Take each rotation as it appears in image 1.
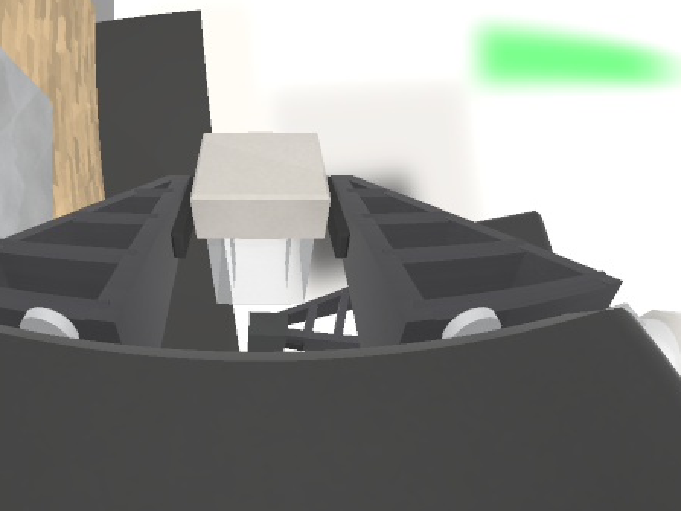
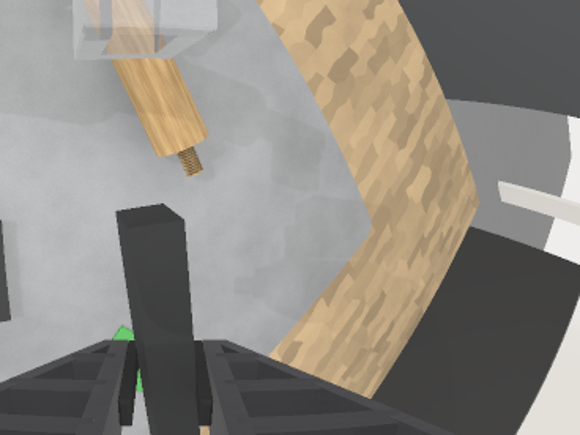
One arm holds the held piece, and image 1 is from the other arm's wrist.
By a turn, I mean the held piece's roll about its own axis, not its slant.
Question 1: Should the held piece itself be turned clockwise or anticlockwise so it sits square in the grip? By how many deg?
clockwise, 14.5°
